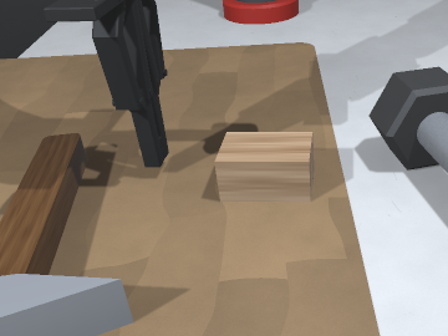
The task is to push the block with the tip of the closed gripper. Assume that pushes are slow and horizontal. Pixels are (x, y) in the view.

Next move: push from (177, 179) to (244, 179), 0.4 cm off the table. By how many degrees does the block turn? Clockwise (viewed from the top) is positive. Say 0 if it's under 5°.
0
